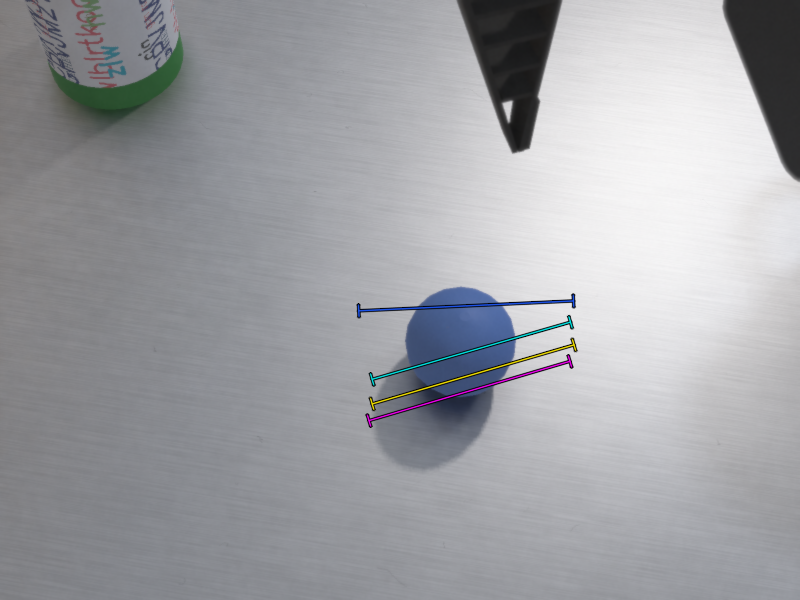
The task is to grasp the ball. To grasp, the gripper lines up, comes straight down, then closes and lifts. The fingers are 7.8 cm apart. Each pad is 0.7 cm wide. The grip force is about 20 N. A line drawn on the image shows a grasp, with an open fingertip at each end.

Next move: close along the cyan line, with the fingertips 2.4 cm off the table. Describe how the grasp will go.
It's held firmly, and lifts cleanly.

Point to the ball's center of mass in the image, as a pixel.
(460, 341)
